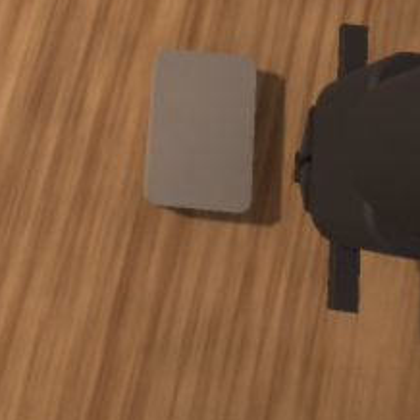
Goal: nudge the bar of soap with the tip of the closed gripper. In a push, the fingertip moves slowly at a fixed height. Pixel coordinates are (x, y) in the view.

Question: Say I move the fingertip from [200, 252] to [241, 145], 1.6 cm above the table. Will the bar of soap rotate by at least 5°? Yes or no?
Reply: Yes
